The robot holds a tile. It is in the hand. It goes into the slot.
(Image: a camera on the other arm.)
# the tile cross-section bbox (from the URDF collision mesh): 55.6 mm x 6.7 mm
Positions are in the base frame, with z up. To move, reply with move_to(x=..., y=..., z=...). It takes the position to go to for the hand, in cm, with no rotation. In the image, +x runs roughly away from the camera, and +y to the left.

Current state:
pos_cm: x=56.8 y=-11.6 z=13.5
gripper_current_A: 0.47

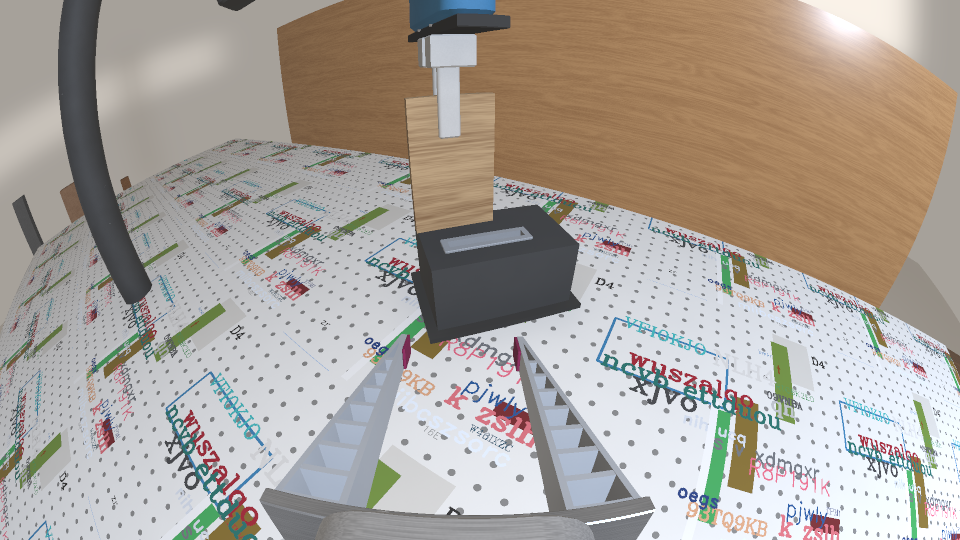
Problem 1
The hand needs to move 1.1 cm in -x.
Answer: move_to(x=55.7, y=-11.6, z=13.5)
